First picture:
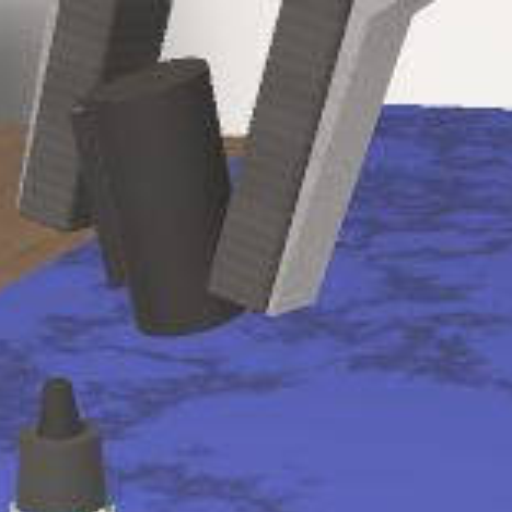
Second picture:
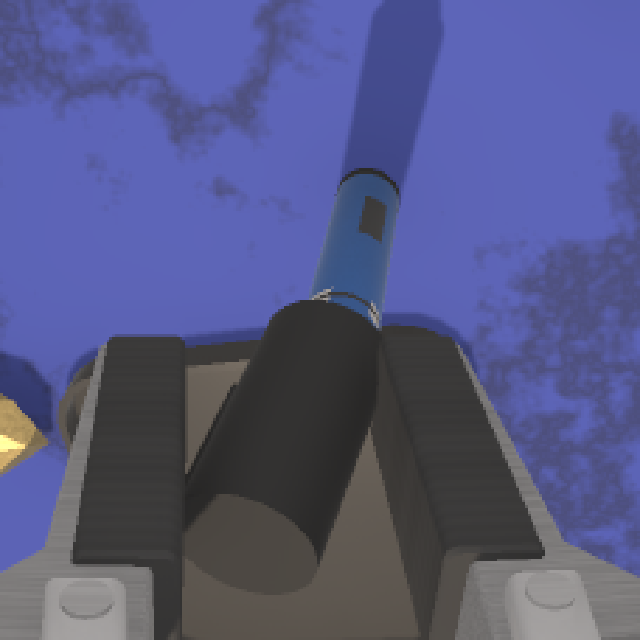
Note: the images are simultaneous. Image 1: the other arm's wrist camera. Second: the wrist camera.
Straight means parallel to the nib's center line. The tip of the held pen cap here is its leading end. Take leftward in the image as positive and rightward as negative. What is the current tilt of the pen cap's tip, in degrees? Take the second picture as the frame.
-7°
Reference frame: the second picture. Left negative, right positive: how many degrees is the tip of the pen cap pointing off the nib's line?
7°
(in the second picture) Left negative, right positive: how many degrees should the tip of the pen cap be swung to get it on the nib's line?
-7°
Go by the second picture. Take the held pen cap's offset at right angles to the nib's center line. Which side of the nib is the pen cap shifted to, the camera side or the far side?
The camera side, 30.7 mm.
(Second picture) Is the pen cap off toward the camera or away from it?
toward
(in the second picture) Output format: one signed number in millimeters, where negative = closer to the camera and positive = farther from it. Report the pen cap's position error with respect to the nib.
-30.7
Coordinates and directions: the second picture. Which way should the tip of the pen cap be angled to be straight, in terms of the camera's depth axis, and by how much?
Away from the camera, 9°
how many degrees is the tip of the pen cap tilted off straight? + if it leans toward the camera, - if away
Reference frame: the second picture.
+9°
